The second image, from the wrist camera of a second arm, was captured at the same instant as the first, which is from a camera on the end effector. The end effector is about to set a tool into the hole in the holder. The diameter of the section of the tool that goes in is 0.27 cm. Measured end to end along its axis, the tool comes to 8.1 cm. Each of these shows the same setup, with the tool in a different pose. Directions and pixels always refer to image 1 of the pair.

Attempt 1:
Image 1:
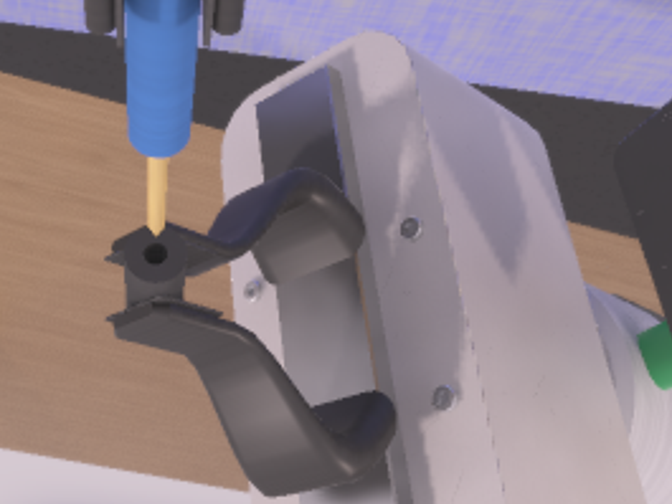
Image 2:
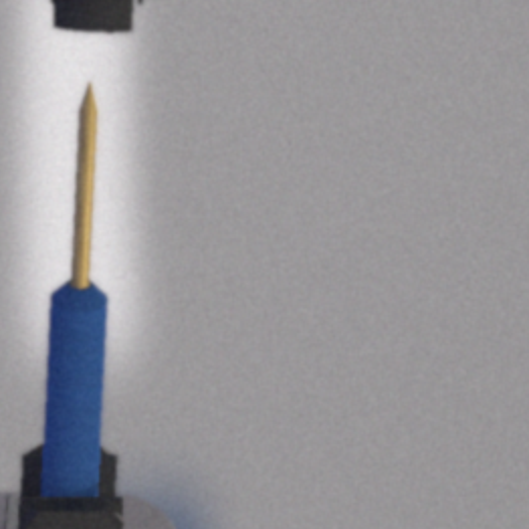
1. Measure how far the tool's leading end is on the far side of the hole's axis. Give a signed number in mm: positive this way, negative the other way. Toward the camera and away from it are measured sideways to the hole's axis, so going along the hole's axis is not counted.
0
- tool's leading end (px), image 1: (156, 235)

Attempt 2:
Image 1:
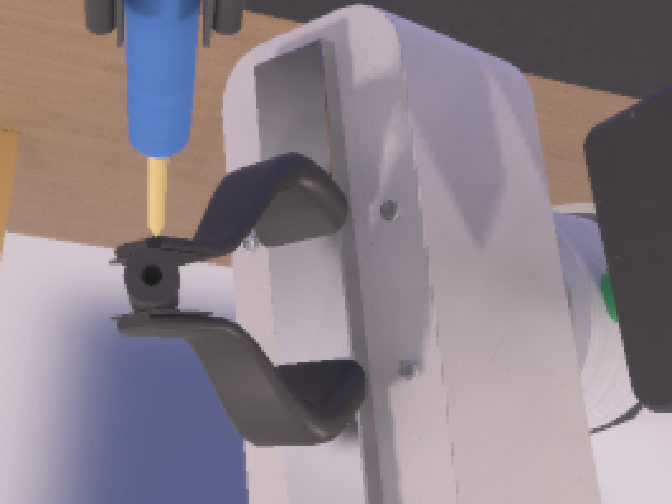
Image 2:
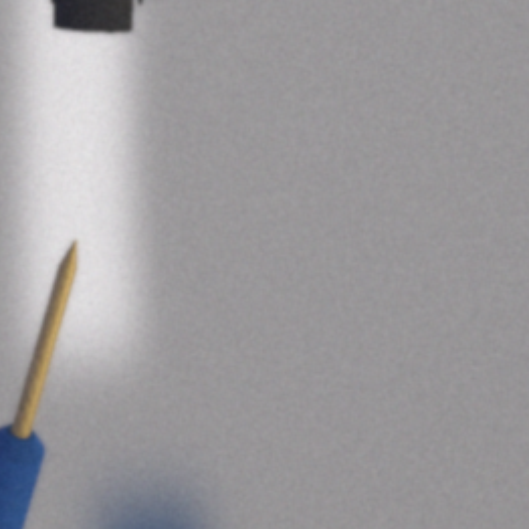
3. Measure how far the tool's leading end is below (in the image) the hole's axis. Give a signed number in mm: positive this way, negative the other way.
-1
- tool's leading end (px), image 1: (156, 235)

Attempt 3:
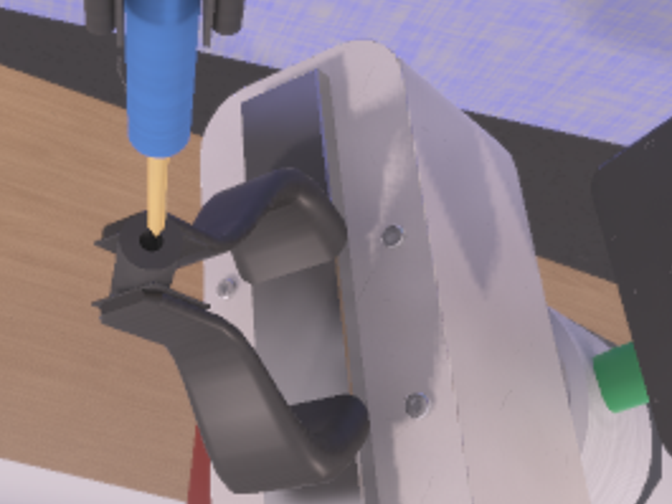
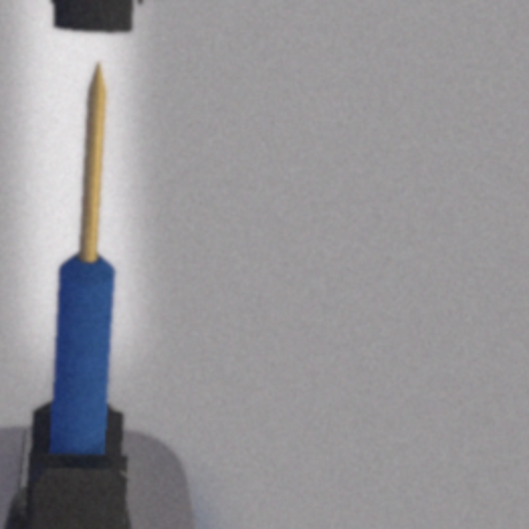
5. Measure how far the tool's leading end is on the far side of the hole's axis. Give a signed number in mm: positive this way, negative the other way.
-1
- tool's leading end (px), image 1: (156, 235)

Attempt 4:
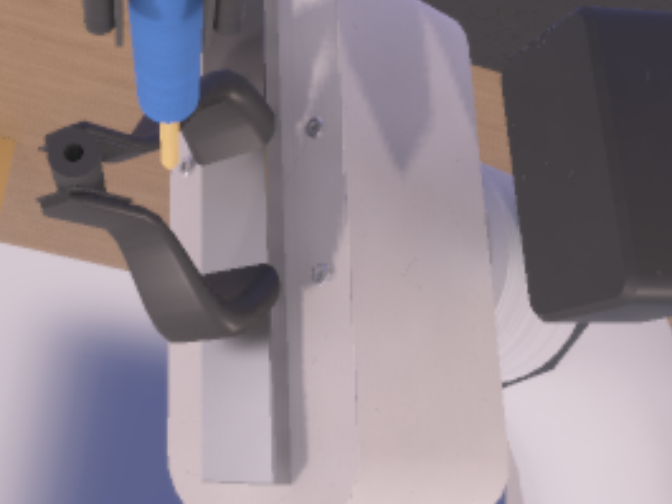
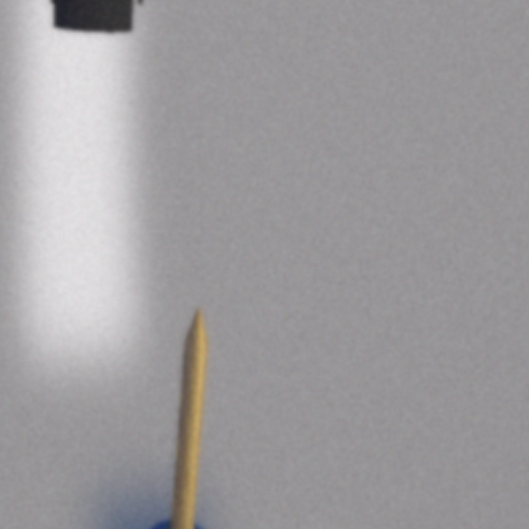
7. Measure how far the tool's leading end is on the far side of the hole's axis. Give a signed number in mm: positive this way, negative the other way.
-15
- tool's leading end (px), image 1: (170, 168)

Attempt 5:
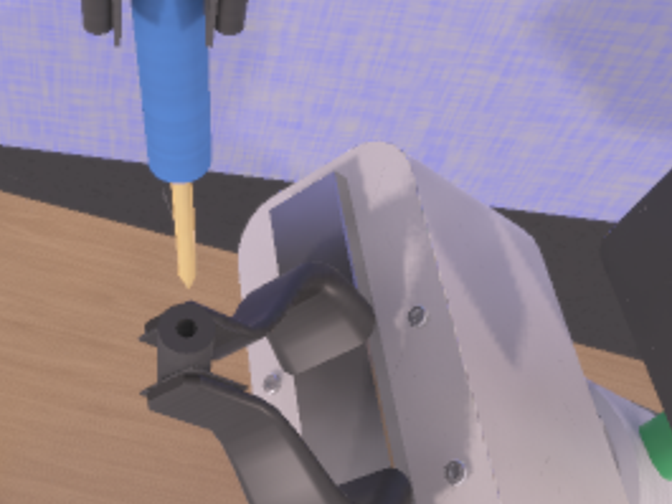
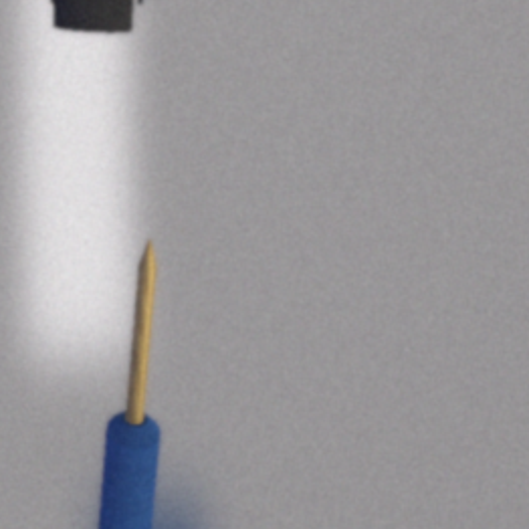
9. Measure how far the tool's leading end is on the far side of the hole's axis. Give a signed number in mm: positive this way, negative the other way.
-9
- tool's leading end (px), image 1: (188, 287)

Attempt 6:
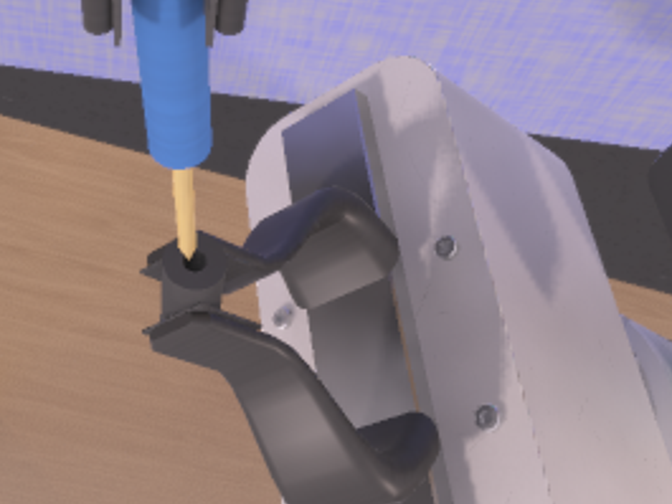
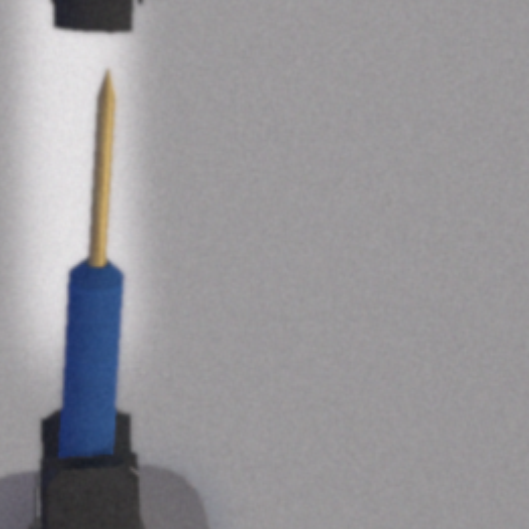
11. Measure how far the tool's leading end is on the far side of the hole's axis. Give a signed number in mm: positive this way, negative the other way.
-2
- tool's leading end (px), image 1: (188, 258)
